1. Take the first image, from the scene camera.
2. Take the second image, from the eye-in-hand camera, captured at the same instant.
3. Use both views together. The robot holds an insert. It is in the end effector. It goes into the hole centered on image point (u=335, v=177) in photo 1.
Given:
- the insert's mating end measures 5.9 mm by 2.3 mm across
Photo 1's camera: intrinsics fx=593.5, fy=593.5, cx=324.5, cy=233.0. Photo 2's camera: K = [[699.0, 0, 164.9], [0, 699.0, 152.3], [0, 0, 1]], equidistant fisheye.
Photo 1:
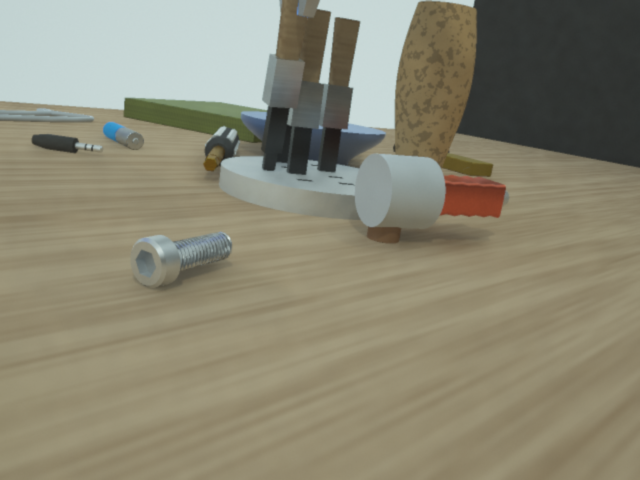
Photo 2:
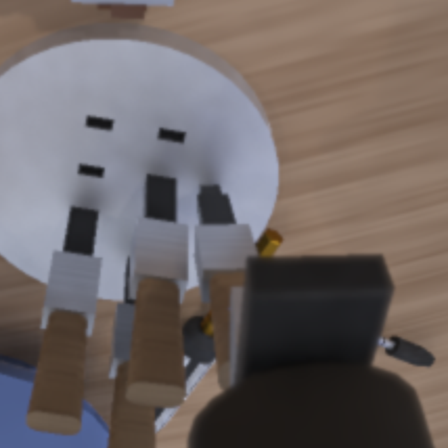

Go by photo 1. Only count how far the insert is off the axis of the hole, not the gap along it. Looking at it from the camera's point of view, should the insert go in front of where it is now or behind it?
behind
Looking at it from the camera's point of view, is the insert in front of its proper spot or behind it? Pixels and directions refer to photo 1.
front
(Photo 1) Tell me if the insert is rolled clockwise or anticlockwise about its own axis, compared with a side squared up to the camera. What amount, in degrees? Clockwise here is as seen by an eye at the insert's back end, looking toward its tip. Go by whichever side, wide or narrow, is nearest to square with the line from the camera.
Can't tell exactly from this view: somewhere between 8° clockwise and 29° anticlockwise. I'd look again from closer, or from another side.
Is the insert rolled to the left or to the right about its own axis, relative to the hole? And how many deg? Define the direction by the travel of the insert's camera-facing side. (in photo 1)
Hard to tell from this view: somewhere between 5° right and 34° right. A closer look or another angle would help.
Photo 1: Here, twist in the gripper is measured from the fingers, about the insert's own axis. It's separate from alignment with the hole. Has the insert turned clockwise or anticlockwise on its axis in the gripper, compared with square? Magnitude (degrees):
Unclear from this view: somewhere between 21° clockwise and 8° anticlockwise. A closer look or another angle would help.
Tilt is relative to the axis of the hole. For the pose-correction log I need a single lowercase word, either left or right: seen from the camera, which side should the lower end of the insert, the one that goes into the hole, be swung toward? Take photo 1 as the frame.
right
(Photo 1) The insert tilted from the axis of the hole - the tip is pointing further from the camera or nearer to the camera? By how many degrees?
Further, 12°
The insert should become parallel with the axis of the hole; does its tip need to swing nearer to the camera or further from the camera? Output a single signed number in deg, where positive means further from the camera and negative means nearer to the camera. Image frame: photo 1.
-12
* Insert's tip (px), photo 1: (268,169)
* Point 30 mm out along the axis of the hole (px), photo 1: (344,114)
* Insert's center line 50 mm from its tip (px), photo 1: (286,61)
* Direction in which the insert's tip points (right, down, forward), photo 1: [-0.20, 0.87, 0.44]
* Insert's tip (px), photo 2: (209,187)
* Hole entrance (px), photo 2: (91,170)
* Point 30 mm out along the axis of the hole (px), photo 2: (80,241)
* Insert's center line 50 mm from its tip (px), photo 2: (230,281)
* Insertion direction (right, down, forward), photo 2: [0.01, -0.56, 0.83]
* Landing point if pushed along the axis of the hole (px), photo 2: (209,186)
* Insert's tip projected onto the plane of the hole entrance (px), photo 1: (268,171)
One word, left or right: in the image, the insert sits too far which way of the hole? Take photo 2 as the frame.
right
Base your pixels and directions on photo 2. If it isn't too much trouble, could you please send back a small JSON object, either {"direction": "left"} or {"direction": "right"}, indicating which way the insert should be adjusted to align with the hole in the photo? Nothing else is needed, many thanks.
{"direction": "left"}
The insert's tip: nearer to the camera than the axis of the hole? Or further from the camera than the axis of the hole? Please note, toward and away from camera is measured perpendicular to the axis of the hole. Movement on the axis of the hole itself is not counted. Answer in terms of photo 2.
Further
